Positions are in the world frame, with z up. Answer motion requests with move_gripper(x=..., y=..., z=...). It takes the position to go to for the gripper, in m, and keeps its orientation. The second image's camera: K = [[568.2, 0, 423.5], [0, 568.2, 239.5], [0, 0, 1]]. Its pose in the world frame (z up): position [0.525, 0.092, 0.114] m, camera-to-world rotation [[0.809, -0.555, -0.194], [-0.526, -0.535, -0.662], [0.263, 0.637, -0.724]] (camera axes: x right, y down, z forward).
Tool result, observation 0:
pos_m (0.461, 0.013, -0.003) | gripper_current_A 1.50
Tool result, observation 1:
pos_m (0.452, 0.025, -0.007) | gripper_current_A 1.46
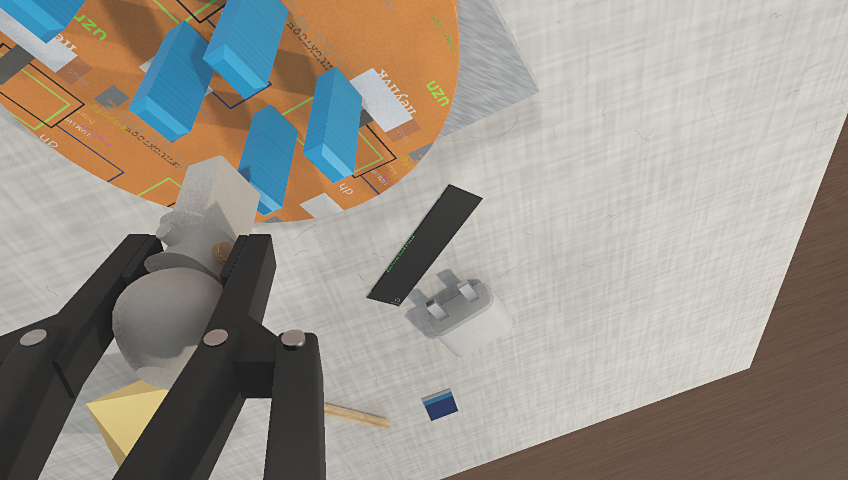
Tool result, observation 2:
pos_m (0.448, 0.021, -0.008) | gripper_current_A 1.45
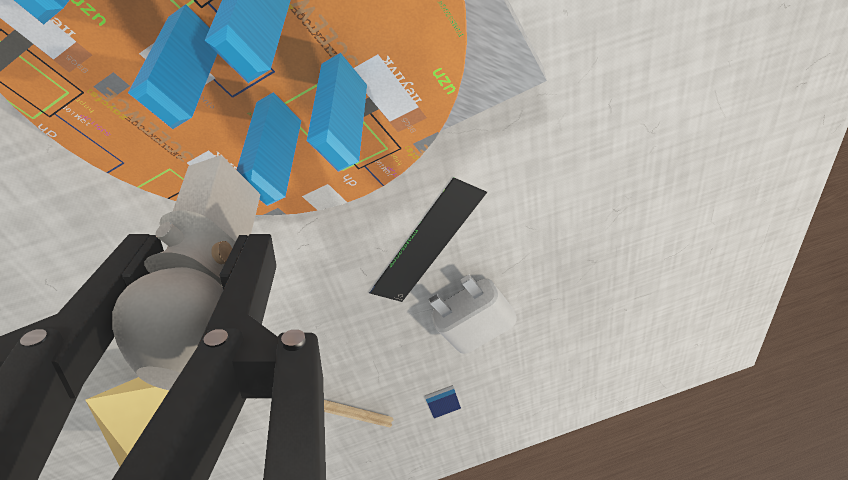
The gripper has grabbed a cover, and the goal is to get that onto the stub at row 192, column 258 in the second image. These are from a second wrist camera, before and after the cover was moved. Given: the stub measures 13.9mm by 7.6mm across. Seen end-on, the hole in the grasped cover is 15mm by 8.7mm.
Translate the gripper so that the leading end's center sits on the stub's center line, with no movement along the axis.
move_gripper(x=0.452, y=0.012, z=-0.007)

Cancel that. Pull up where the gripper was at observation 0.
(0.461, 0.013, -0.003)
